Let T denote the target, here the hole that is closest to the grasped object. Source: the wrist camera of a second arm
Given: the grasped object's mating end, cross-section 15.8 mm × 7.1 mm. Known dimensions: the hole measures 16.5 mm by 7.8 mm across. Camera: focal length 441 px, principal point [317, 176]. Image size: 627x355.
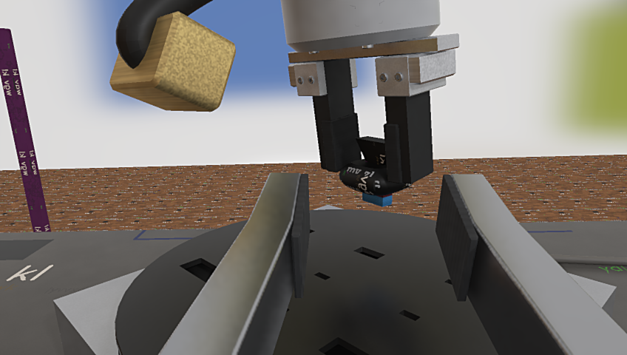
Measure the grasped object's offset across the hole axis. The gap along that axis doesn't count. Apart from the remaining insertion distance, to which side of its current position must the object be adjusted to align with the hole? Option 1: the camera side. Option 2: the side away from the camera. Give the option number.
1

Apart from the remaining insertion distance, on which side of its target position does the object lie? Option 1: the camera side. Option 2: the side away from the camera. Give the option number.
2

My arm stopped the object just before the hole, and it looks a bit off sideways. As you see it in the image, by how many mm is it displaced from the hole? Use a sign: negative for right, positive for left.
-4.2 mm

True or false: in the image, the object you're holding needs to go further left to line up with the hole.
True
